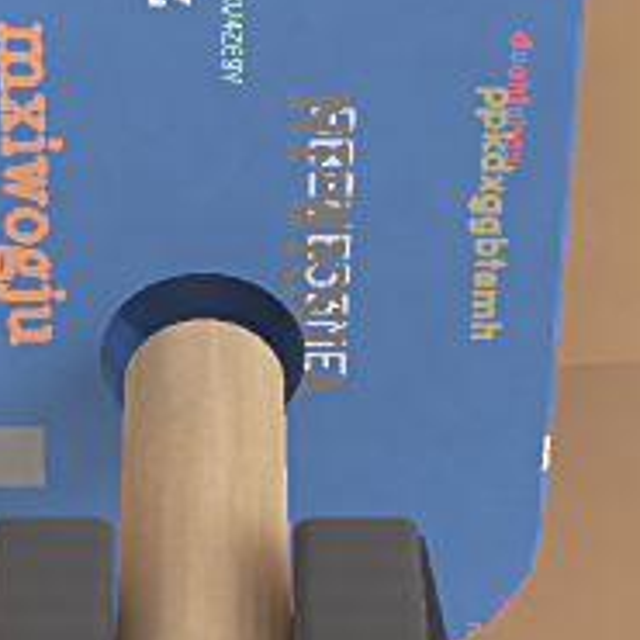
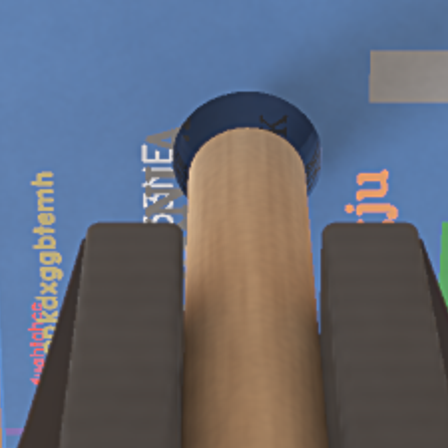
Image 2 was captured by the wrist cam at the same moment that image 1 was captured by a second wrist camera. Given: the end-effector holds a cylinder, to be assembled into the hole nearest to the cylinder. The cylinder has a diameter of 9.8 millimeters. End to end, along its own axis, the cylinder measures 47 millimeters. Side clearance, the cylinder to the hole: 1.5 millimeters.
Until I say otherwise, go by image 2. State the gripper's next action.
It's lined up and straight, so slide it straight in.
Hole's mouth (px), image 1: [203, 357]
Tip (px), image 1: [204, 384]
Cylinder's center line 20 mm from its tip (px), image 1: [204, 594]
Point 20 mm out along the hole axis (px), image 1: [204, 562]
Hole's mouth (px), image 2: [247, 158]
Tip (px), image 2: [247, 179]
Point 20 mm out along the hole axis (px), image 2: [250, 287]
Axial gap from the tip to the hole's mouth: 3.2 mm
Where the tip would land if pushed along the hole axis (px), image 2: [246, 161]
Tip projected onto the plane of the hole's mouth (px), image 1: [203, 354]
